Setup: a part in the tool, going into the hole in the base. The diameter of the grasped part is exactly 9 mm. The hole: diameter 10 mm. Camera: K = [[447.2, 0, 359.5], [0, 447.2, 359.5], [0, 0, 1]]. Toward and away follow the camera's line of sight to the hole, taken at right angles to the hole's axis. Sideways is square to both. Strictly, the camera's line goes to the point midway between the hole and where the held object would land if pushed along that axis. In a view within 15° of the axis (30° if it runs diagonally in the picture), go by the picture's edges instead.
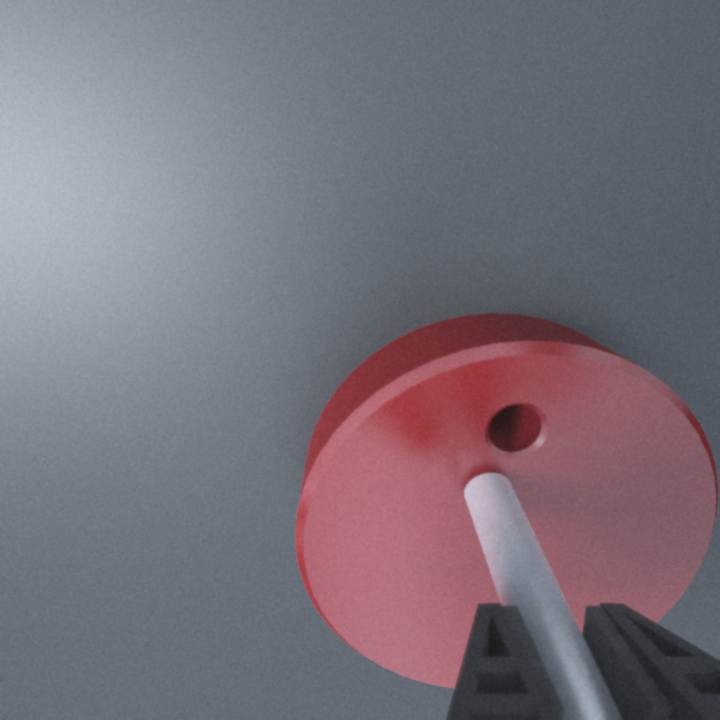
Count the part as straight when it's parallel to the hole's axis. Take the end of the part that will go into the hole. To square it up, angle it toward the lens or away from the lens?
Away from the lens
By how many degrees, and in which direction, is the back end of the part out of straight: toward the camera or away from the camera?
9°, away from the camera
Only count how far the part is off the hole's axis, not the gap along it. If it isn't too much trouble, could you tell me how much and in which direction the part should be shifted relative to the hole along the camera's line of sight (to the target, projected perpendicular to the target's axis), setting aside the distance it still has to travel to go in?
8 mm toward the camera
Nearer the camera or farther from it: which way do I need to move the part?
Nearer the camera.
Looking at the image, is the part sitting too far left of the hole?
Yes
